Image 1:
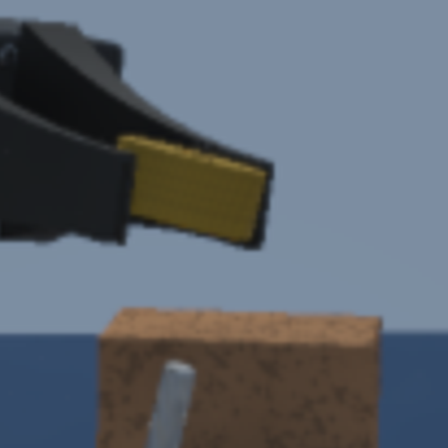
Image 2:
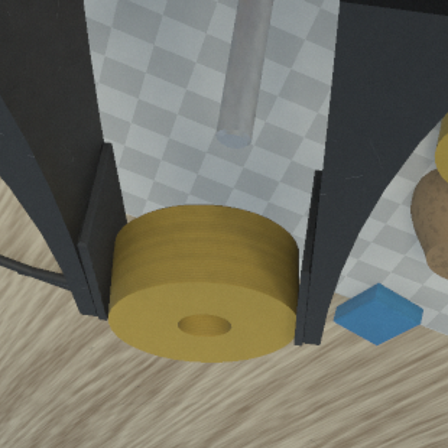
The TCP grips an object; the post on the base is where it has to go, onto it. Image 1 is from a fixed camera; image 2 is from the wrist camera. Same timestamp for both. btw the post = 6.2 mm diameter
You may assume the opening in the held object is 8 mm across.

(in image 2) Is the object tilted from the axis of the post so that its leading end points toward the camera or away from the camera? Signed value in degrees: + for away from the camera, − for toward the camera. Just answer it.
8
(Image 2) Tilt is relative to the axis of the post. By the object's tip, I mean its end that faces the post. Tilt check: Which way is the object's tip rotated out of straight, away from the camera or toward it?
The tip is rotated 8° away from the camera.
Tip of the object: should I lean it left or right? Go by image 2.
Right.
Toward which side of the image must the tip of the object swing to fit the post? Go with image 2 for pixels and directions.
Right
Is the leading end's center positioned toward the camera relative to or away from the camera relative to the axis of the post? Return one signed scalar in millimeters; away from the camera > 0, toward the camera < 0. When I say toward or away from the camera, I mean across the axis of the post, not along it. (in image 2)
-10.7
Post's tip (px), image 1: (180, 367)
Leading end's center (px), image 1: (177, 221)
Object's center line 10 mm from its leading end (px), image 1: (190, 168)
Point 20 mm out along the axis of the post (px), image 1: (203, 264)
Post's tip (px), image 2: (233, 141)
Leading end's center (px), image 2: (207, 251)
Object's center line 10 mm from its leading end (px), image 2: (205, 310)
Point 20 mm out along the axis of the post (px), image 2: (215, 249)
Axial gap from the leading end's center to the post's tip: 24.8 mm
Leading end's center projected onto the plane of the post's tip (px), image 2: (230, 109)
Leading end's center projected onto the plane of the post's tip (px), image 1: (149, 347)
